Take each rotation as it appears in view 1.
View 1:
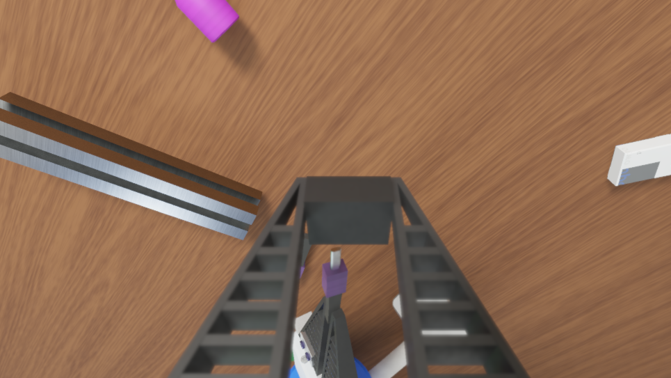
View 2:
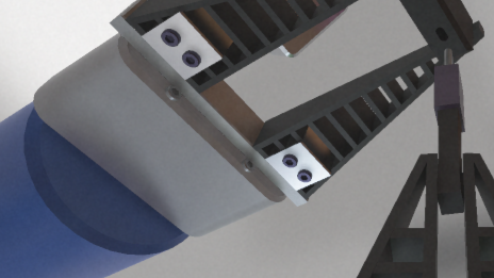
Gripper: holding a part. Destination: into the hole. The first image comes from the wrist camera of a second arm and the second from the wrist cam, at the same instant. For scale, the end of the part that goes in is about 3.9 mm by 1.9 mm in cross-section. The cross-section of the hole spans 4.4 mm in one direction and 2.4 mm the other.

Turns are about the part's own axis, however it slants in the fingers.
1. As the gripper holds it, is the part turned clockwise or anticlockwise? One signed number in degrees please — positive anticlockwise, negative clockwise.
-8
